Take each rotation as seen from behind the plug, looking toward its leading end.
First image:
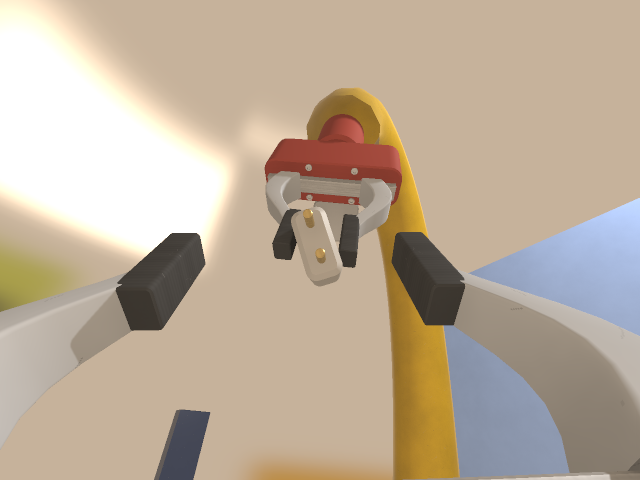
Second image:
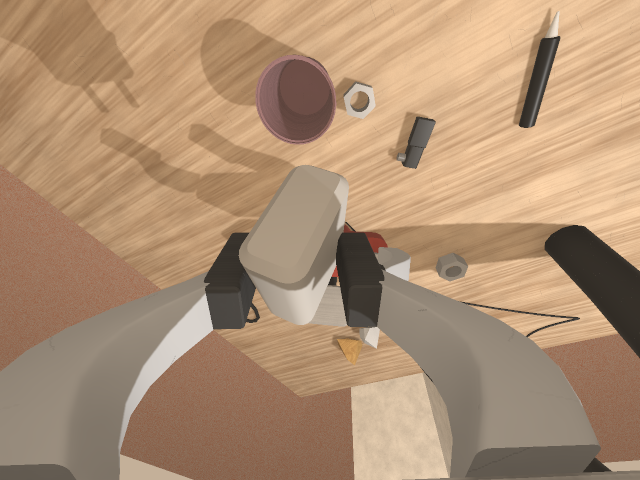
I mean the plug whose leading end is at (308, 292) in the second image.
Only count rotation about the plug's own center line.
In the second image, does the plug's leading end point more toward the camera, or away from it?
Away
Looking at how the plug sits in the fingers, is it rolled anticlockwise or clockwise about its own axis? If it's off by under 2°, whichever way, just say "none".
Clockwise
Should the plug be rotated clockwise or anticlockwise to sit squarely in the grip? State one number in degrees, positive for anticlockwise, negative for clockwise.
+24.7
